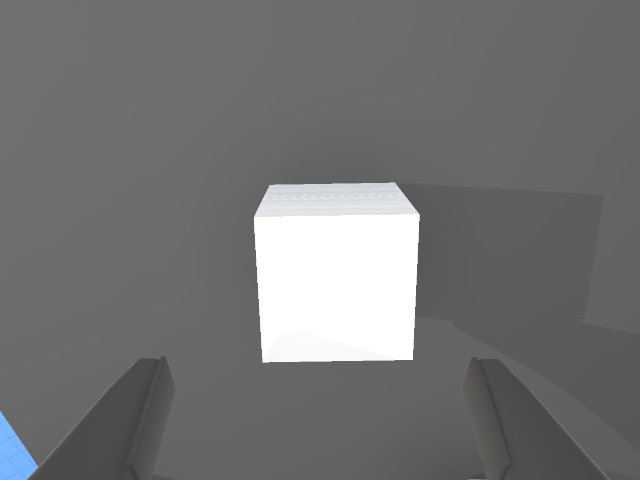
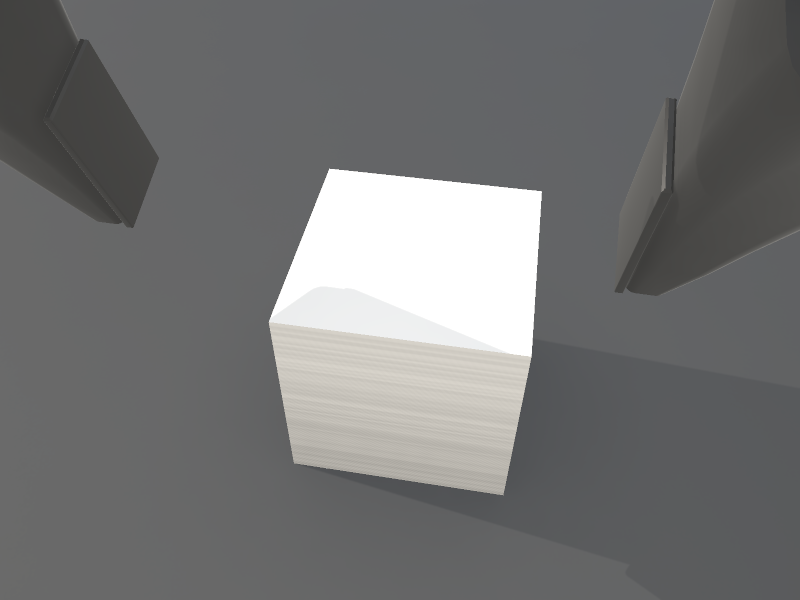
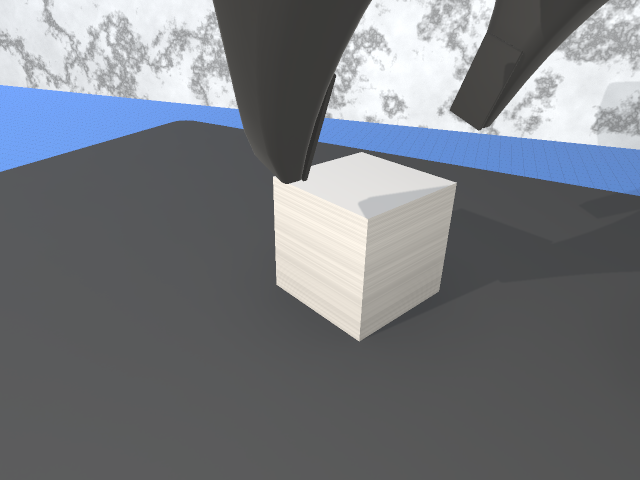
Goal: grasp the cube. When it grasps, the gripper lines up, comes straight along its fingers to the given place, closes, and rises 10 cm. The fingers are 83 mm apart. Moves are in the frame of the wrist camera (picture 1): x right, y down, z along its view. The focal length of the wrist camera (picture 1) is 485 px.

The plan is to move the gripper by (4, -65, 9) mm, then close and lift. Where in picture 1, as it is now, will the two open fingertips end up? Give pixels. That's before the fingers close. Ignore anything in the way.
(195, 147) and (472, 148)

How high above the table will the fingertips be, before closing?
41 mm

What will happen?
The fingers miss it, and close on air.
